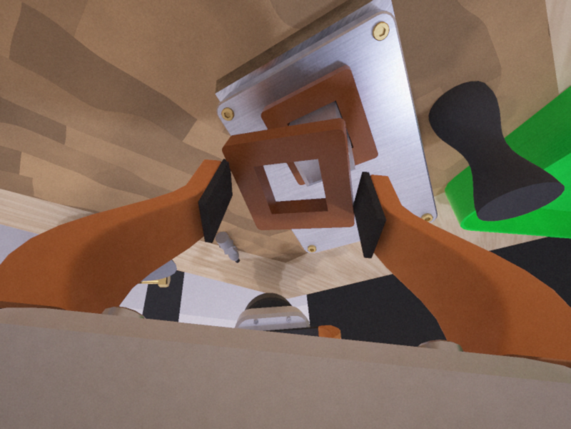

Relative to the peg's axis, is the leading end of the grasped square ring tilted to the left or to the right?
Right

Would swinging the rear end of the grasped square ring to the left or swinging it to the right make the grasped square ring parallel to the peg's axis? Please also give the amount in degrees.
5 degrees right

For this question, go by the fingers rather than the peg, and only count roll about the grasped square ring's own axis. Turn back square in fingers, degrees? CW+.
+18°

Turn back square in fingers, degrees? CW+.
+18°

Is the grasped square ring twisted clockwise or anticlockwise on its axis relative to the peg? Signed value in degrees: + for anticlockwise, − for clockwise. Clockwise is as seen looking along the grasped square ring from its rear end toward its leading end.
-14

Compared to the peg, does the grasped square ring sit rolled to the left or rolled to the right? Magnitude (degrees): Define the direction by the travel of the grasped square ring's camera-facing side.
14 degrees right

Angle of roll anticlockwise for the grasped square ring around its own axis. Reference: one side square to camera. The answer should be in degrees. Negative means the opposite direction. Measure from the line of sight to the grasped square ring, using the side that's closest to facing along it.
26

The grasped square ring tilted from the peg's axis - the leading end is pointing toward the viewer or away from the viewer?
Toward

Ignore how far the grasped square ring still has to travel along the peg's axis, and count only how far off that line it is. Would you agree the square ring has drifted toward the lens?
No

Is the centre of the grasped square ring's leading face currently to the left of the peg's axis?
Yes

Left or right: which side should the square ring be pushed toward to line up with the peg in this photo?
right

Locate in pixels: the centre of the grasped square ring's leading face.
(295, 176)

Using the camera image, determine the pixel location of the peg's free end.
(320, 159)

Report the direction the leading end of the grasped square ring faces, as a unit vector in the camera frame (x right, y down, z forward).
[0.19, -0.69, 0.70]

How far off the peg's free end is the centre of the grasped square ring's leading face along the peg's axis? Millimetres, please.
5.0 mm

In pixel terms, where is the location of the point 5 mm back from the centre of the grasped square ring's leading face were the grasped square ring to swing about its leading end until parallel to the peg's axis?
(294, 184)

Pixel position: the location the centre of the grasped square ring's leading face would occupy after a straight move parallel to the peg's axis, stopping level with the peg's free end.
(296, 169)

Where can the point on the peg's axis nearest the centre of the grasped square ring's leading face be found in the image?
(320, 166)
